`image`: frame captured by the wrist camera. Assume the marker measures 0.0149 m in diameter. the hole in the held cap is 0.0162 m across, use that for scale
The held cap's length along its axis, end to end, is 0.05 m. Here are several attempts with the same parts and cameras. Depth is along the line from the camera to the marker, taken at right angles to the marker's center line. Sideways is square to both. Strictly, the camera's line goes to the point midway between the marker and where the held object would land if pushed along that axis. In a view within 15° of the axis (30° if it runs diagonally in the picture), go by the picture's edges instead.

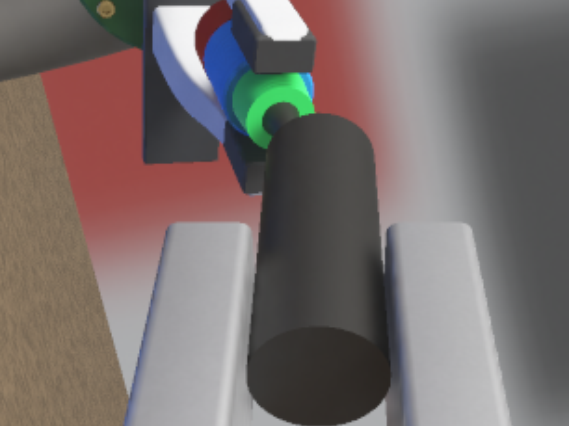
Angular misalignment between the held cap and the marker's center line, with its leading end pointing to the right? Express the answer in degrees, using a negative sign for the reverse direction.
16

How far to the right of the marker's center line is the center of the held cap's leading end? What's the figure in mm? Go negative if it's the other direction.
3
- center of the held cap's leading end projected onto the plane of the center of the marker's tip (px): [289, 106]

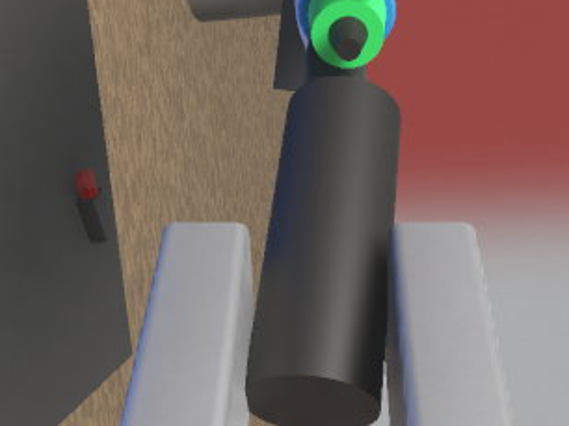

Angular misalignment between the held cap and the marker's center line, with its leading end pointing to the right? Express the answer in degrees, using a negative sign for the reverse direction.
6

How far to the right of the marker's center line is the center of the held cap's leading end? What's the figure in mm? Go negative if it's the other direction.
-1

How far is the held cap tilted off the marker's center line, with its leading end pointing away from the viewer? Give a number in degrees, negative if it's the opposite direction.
-18
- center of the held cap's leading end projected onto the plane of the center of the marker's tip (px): [342, 43]

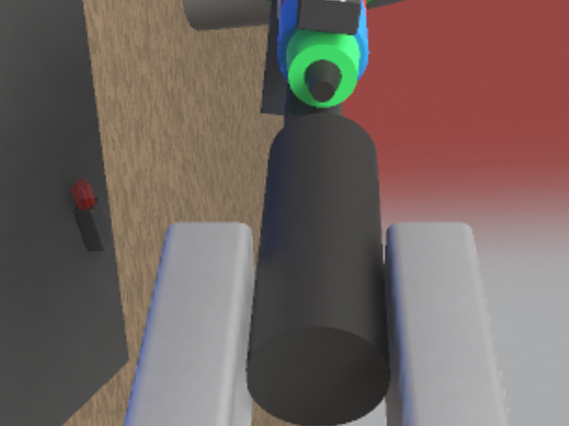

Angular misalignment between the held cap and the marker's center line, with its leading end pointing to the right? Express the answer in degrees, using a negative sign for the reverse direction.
1

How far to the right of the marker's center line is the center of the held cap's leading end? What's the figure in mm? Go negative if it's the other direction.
0

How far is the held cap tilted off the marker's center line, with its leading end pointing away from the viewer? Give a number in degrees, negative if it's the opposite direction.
0
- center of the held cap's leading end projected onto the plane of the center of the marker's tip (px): [323, 79]

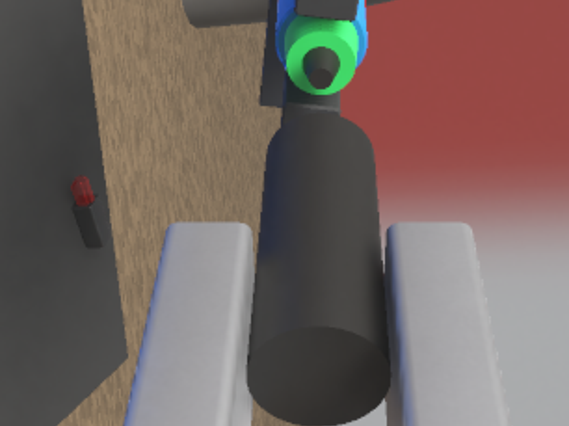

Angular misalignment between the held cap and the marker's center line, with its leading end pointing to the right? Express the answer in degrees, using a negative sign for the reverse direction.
0

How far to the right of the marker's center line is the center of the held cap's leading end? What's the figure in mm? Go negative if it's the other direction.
0

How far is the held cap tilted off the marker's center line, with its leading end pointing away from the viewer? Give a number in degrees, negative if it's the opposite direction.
0
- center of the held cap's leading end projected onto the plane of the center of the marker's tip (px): [320, 79]

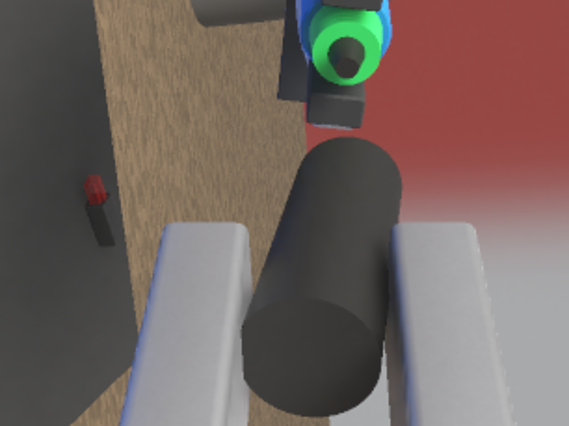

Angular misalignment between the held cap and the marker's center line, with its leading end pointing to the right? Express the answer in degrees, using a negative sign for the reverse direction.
7

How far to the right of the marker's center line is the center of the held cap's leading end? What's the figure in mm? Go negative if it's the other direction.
0

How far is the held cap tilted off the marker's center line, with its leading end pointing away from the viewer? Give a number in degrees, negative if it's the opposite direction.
9
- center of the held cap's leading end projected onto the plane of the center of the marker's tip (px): [345, 94]

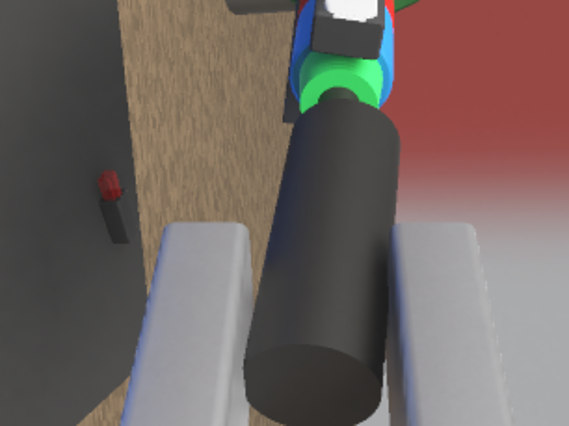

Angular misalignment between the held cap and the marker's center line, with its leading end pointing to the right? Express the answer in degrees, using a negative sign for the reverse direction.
3

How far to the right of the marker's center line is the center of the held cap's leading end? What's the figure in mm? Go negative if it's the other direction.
2

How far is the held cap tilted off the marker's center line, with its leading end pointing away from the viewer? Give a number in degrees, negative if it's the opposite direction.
-5
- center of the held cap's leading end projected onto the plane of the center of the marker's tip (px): [346, 125]

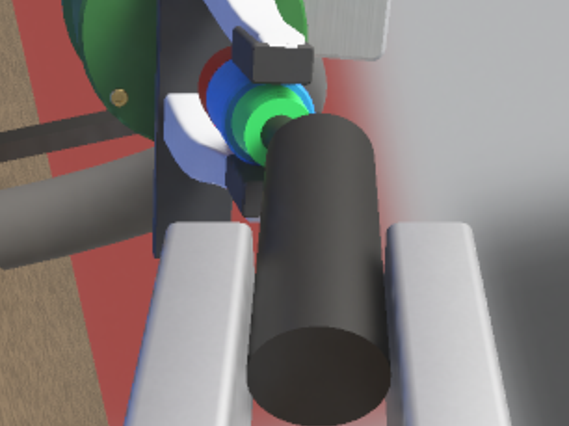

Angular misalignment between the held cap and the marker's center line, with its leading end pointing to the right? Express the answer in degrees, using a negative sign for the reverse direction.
15

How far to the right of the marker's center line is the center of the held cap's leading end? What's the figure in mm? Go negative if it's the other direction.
2

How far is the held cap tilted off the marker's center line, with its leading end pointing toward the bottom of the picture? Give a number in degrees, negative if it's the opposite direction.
-15
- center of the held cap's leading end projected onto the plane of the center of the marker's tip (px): [298, 135]
